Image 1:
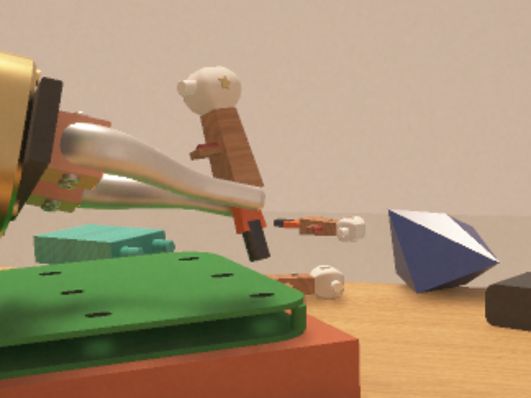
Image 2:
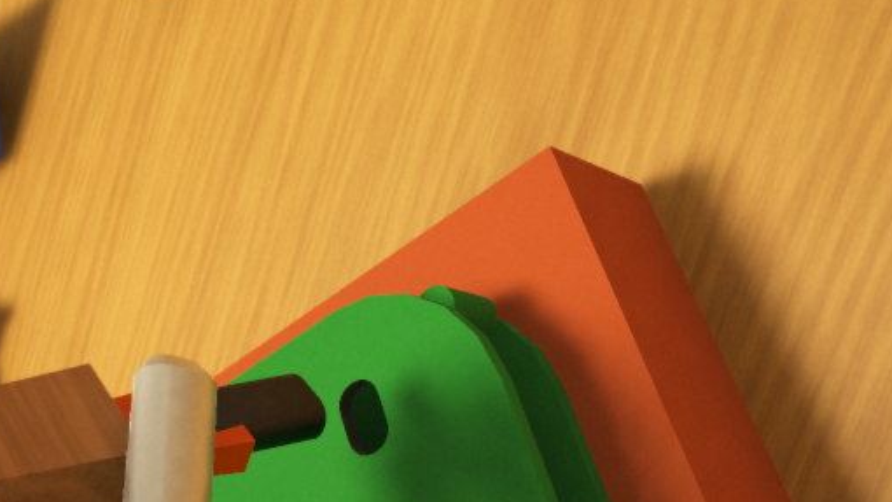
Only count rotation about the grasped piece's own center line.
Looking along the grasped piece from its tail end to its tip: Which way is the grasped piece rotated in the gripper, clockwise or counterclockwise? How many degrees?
counterclockwise, 24°
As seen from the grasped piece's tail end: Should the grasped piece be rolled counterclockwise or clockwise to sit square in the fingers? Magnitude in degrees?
clockwise, 24°
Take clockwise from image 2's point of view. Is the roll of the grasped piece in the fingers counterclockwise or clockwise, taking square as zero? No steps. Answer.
counterclockwise
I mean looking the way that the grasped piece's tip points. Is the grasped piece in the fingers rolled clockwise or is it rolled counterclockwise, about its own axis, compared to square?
counterclockwise
